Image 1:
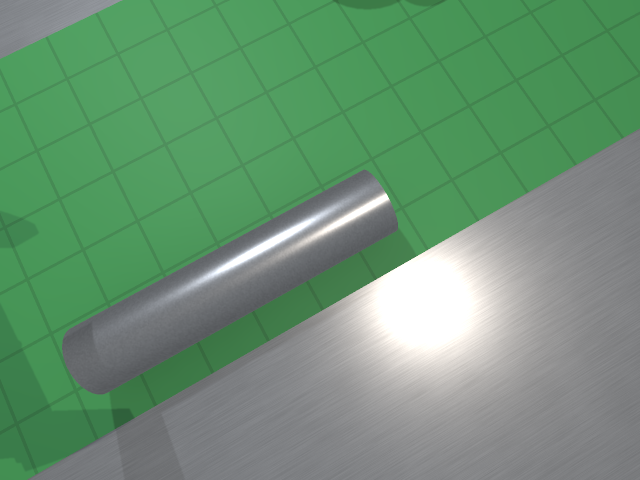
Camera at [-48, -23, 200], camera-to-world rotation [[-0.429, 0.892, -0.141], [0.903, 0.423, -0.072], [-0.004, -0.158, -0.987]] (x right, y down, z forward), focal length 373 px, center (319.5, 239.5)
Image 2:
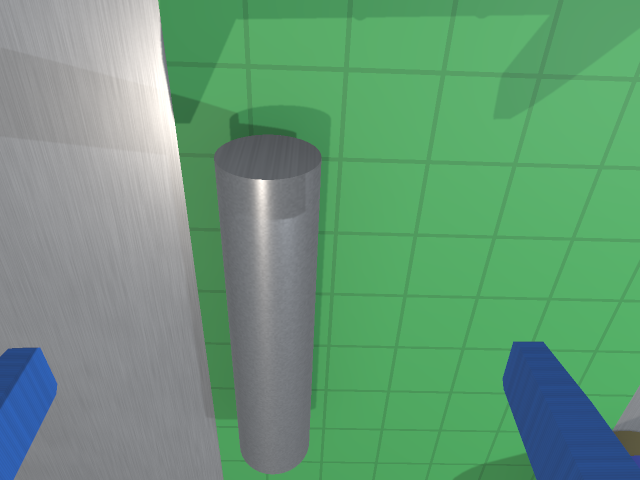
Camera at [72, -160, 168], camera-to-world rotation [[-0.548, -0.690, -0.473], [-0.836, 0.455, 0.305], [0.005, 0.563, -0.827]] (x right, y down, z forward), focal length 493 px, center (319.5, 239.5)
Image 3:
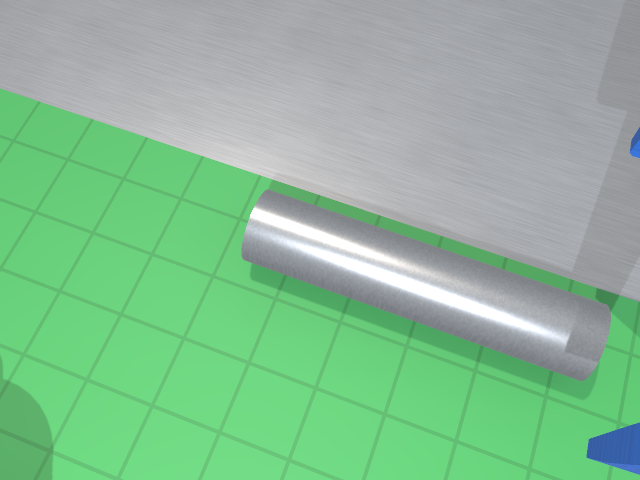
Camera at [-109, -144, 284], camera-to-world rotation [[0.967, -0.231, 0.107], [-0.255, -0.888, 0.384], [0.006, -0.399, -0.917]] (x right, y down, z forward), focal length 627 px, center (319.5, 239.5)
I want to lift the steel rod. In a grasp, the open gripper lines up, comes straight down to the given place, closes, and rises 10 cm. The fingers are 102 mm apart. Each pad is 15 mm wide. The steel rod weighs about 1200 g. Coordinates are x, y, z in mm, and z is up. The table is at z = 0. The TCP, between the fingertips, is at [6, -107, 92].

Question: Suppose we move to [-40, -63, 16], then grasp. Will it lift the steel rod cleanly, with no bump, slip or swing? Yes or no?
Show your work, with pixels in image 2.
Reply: Open fingertips: [149, 326] and [391, 323]
Their height above the table: 16 mm
Way in: clear.
The fingers overlap it by 19 mm from their tips.
Width at the pads: 35 mm
Once gripped, the pads press on it head-on.
Weight: about 1200 g
Center of mass: [272, 329], 1 mm horizontally from the middle of where it's gripped
The pads can hold that.
Answer: Yes

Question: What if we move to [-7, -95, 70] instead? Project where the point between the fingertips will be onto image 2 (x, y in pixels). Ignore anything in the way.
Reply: [277, 347]

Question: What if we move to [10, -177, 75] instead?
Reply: [550, 155]

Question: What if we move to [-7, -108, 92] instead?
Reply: [315, 392]

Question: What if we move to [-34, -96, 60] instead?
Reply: [332, 369]

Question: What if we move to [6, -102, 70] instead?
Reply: [269, 304]
